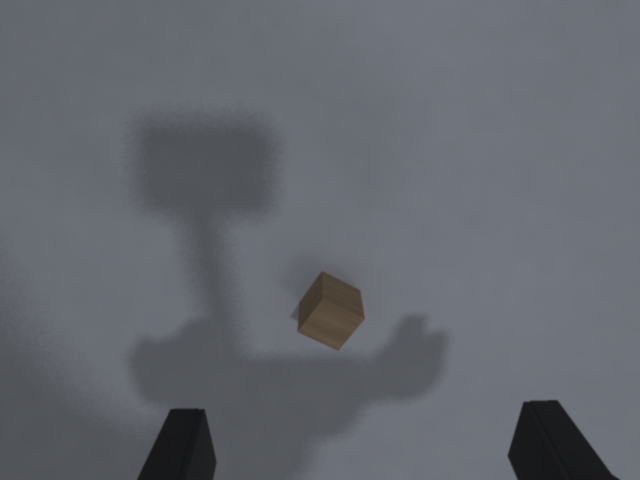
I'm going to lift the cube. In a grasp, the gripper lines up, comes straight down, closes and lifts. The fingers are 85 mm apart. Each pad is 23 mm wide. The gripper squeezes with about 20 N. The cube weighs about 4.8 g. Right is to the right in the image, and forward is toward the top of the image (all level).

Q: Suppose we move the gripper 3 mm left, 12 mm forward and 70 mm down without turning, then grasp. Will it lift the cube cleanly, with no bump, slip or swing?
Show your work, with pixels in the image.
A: Open fingertips: (237, 266) and (444, 260)
Their height above the table: 7 mm
Way in: clear.
The fingers overlap it by 13 mm from their tips.
They meet a corner or a slope.
That's too steep for friction to hold.
Answer: No.

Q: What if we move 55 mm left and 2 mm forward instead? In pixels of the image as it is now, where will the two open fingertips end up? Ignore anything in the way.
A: (11, 432) and (317, 425)

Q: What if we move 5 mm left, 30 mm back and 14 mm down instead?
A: (216, 457) and (464, 452)
